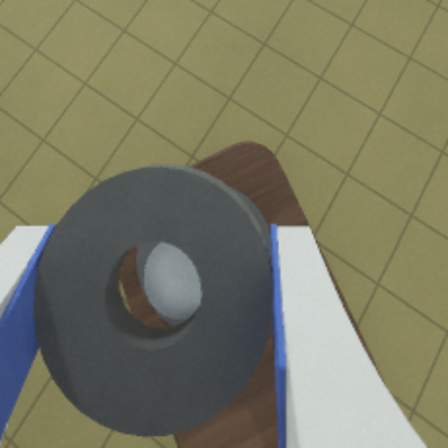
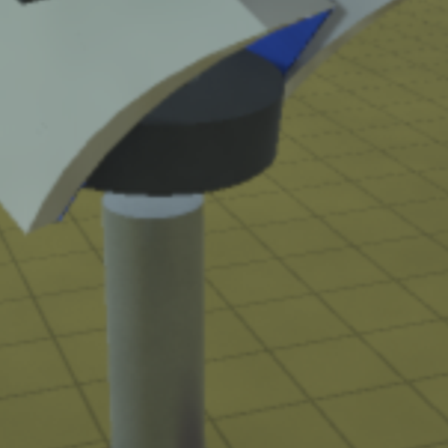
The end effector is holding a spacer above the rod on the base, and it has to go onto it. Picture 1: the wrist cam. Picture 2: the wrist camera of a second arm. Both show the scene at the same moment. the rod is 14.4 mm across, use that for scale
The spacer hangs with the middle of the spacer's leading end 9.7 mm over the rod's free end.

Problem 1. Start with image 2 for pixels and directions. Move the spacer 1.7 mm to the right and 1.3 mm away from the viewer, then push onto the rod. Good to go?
Not yet. Tilt the spacer's back end 5° to the left and 4° away from the viewer, pivoting on its leading end. Then make that move, and guide it straight on.
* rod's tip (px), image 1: (181, 275)
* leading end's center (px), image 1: (162, 278)
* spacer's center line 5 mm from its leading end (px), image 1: (157, 286)
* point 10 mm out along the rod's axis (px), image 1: (174, 282)
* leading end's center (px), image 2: (138, 136)
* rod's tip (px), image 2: (152, 198)
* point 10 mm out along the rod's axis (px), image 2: (151, 131)
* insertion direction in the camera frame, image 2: [0.03, 0.94, 0.33]
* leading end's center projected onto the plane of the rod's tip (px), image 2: (140, 202)
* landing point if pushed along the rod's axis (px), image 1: (170, 272)
